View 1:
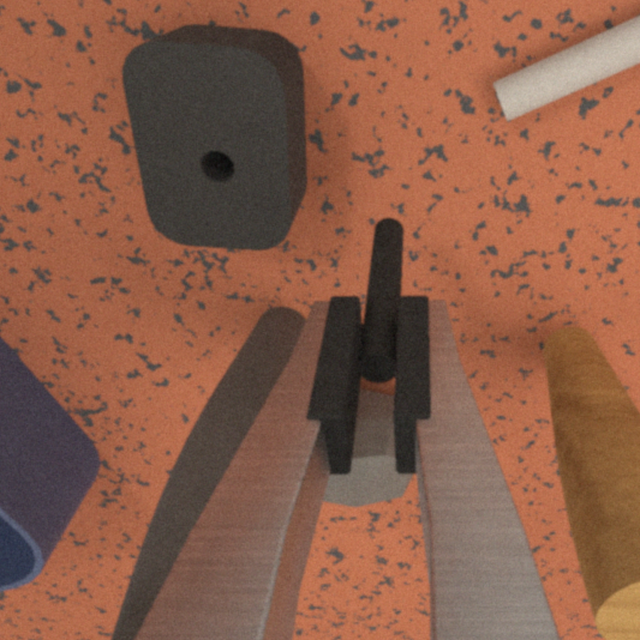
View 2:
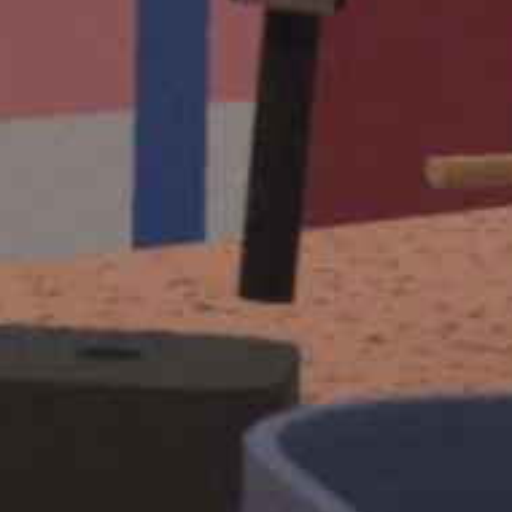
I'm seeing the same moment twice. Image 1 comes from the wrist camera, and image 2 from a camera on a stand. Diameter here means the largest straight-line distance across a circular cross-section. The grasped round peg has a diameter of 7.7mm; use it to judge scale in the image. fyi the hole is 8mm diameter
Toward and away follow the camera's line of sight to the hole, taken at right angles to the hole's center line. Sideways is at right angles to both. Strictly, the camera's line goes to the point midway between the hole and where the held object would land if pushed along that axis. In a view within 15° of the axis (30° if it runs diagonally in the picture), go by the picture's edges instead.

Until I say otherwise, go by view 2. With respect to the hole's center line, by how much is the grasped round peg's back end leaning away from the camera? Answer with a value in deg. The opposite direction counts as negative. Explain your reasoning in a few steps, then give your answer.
If it were straight, the grasped round peg would be seen about 81° from end-on
It's seen about 80° from end-on
Its back end leans 81 - 80 = 1° towards the camera, so its tip points away from the camera
Final answer: -1

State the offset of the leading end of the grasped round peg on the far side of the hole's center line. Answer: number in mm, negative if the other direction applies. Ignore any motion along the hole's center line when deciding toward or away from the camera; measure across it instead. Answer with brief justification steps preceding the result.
View 2: tip at [265, 298], hole at [109, 353]
View 1: tip at [389, 230], hole at [217, 167]
Let g be the gap along the axis, d the offset away from view 2's camera, and s the offset to the right in view 2
s ≈ 19.5 mm
In view 2 it looks 7.6 mm out along the axis: 0.98 g + 0.18 d = 7.6
In view 1 it looks -15.1 mm out along the axis: 0.45 g - 0.67 d + 0.6 s = -15.1
Solving: g = 0.4 mm, d = 40.2 mm
Final answer: 40.2

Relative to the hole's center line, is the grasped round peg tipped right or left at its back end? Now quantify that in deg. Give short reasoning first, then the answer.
Tip at [265, 298]
30 mm back along its center line: [287, 72]
If it were straight, that would be at [269, 71]
The difference has a component of 17.1 px right
At about 7.6 px/mm, that's 17.1 / 7.6 = 2.3 mm
Its back end leans asin(2.3 / 30) = 4° that way, so its tip points left
Final answer: 4 degrees right

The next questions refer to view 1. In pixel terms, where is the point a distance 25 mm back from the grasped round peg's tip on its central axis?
[384, 285]

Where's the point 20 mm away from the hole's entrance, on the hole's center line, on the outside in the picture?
[191, 198]

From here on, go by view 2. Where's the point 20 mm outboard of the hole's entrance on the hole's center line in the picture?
[112, 189]

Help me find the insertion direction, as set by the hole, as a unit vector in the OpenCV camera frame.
[-0.02, 1.00, 0.01]

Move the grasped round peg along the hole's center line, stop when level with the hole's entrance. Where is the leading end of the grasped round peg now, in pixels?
[265, 302]

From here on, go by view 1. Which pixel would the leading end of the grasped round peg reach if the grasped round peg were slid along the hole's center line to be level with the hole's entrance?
[389, 230]
